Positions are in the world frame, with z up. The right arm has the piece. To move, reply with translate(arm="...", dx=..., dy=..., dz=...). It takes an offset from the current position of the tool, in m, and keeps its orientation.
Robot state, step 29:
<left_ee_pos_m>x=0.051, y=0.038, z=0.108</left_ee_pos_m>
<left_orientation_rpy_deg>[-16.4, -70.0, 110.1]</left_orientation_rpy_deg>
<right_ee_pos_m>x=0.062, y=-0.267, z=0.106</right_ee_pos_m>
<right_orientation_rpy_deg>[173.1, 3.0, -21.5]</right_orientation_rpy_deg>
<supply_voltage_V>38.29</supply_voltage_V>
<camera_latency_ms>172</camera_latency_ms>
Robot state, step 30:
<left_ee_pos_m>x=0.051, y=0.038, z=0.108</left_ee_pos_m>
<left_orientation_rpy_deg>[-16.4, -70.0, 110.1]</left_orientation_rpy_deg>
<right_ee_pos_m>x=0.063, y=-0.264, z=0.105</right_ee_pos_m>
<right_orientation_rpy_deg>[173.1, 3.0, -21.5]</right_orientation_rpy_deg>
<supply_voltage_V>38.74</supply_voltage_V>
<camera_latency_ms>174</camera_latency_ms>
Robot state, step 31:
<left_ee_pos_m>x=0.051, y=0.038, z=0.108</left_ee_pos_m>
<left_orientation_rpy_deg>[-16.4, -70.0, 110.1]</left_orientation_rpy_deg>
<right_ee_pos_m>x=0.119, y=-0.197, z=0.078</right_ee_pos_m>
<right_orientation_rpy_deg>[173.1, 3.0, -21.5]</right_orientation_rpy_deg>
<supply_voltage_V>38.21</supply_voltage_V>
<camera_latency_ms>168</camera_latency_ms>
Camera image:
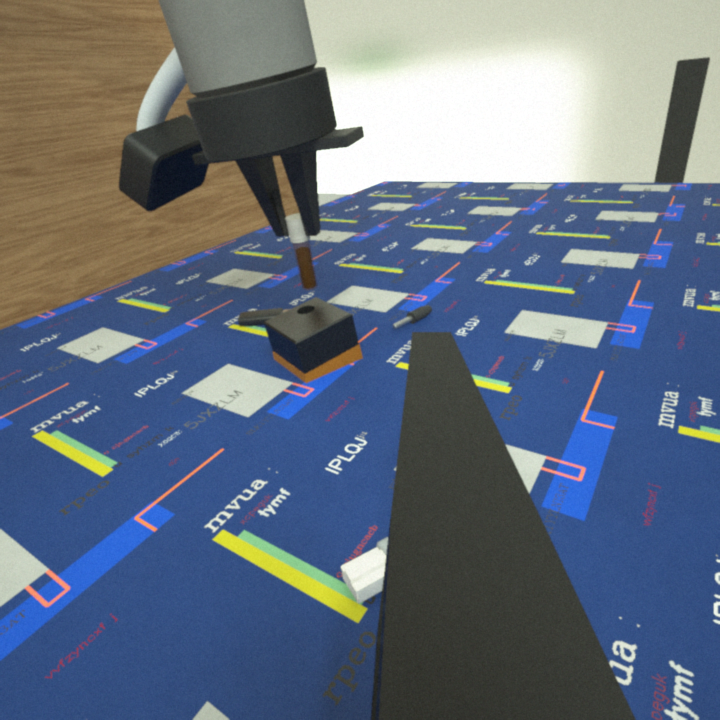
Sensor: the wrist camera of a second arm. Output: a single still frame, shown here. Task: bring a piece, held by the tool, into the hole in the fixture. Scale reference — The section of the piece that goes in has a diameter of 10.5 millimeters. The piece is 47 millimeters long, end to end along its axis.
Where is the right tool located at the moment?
x=0.119, y=-0.197, z=0.078

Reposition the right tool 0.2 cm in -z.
translate(arm="right", dx=0.000, dy=0.000, dz=-0.002)
